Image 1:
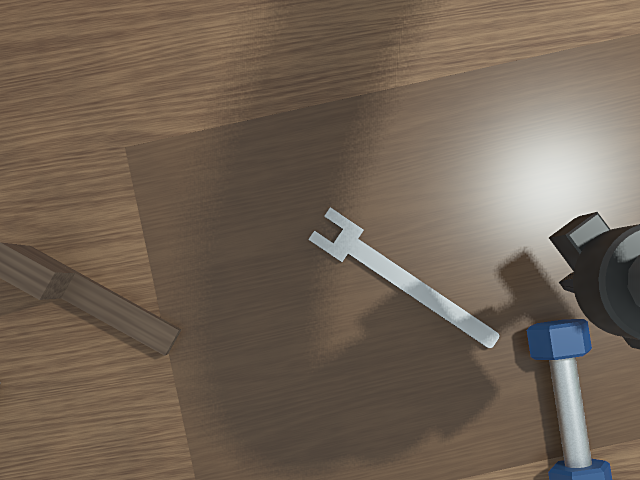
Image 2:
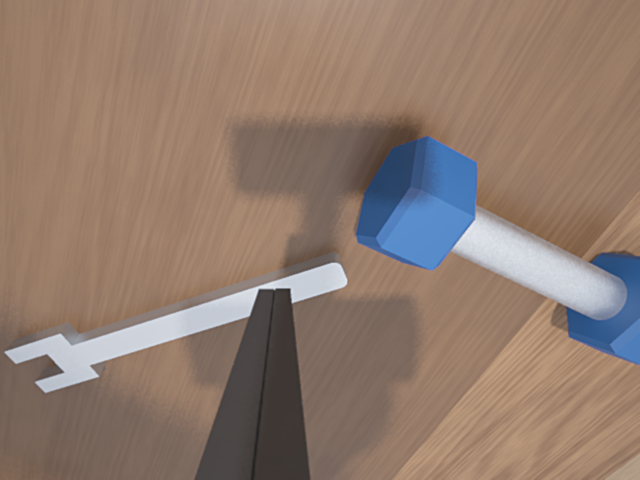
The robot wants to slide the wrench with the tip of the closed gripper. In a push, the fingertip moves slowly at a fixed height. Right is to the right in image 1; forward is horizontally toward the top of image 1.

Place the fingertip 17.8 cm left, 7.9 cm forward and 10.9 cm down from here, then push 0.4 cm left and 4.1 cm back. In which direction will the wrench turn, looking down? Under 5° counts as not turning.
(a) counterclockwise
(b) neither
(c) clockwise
a
